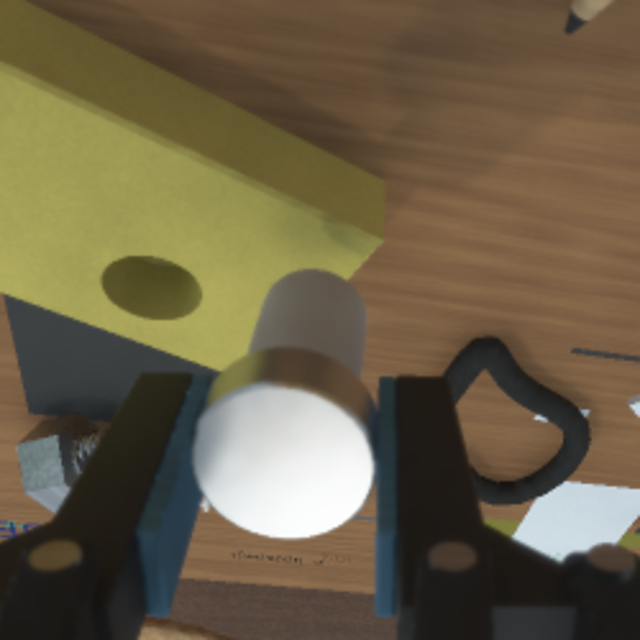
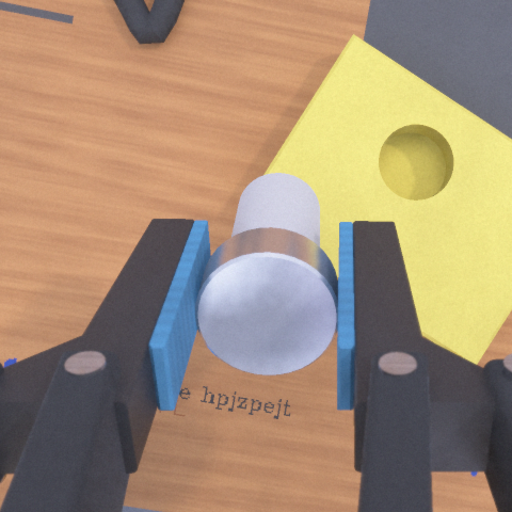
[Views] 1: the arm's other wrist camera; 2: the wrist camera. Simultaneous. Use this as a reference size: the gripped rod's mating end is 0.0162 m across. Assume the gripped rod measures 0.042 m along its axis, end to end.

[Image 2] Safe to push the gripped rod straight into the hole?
No. Swing the gripped rod's back end 26 degrees up in the image, pivoting on its tip. Shift the gripped rod 2.9 cm right and 1.2 cm up in the image. Then slide it straight in.
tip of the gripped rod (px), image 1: (314, 318)
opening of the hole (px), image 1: (152, 289)
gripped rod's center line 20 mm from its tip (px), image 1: (301, 380)
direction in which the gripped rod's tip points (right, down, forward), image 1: [-0.01, -0.54, 0.84]
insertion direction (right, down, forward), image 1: [-0.01, -0.86, 0.52]
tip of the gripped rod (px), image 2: (279, 211)
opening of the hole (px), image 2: (416, 162)
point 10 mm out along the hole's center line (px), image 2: (421, 157)
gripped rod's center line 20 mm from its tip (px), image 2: (274, 255)
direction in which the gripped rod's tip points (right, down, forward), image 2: [-0.07, -0.48, 0.87]
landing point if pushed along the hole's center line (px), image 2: (283, 214)
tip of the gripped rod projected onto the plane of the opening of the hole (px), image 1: (319, 245)
